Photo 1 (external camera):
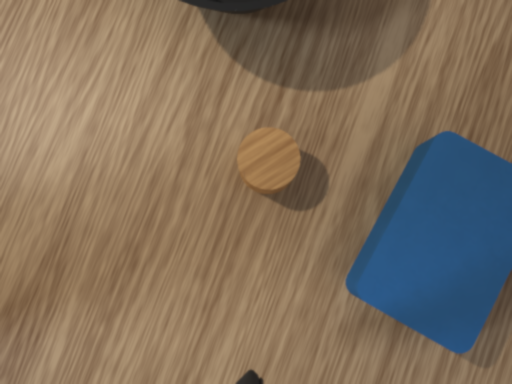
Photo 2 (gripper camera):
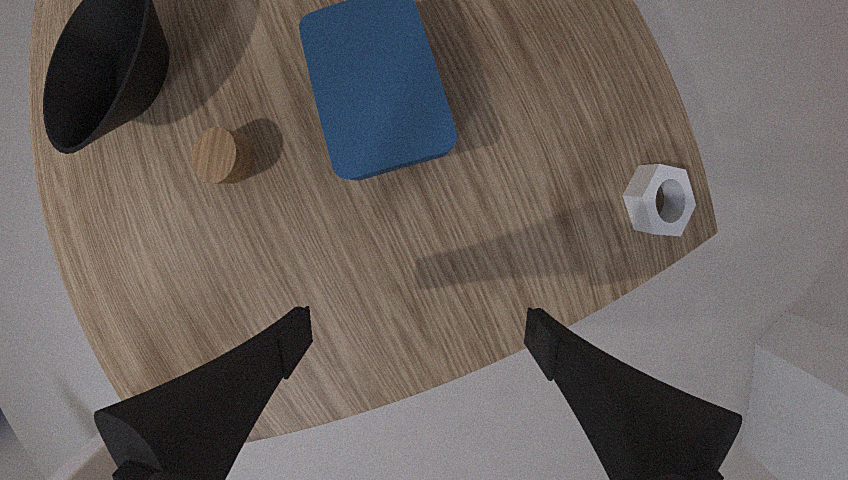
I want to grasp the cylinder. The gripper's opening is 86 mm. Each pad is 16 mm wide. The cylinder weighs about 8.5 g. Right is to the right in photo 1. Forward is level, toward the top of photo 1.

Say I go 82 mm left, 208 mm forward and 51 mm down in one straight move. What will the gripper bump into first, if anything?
The cylinder
